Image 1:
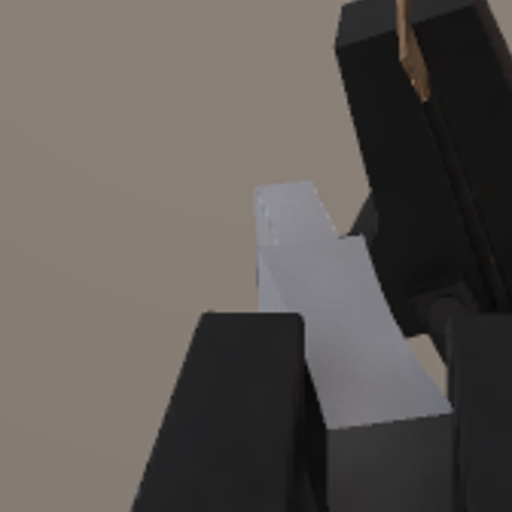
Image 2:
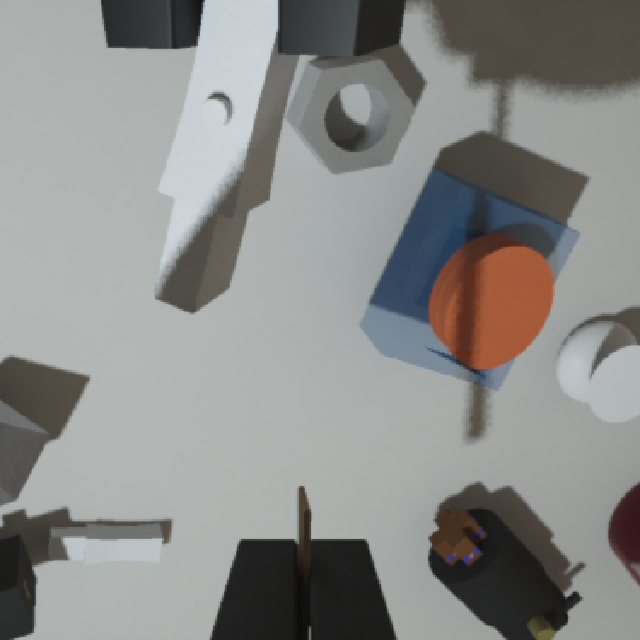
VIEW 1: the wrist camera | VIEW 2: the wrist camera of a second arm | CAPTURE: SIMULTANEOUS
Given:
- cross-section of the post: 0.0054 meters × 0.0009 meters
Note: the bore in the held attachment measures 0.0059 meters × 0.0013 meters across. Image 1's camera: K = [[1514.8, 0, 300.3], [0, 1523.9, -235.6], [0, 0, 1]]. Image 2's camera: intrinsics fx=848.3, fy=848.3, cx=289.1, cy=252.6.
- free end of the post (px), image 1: [414, 80]
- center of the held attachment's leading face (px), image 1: [283, 233]
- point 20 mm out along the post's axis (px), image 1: [421, 167]
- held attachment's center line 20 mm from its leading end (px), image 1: [332, 348]
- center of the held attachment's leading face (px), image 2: [192, 293]
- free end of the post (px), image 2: [304, 498]
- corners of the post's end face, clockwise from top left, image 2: [297, 485], [304, 485], [311, 510], [304, 511]
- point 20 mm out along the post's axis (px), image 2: [306, 349]
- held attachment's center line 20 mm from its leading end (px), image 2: [231, 127]
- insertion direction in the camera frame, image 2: [-0.01, 0.95, 0.31]
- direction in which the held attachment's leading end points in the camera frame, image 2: [-0.25, 0.91, 0.34]
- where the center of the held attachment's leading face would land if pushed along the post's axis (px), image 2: [198, 492]
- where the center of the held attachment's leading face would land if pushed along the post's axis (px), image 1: [297, 109]

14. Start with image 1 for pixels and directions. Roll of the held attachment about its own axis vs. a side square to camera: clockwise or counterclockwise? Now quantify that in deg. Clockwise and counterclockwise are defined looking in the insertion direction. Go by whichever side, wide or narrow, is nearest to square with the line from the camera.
20° clockwise

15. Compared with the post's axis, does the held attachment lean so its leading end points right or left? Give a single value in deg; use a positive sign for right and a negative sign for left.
-14

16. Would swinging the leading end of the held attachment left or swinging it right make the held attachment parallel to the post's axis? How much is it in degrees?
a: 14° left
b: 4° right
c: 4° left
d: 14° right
d

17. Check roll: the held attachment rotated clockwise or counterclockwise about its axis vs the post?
clockwise

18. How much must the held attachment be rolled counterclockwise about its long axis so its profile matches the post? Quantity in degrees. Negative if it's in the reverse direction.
27

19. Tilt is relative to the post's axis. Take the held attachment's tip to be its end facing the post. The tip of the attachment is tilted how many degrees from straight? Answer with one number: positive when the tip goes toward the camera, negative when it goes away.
-3°

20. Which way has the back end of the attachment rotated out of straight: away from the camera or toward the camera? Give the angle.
Toward the camera, 3°

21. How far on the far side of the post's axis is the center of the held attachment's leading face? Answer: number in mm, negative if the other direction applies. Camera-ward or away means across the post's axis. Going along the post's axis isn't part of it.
3.8
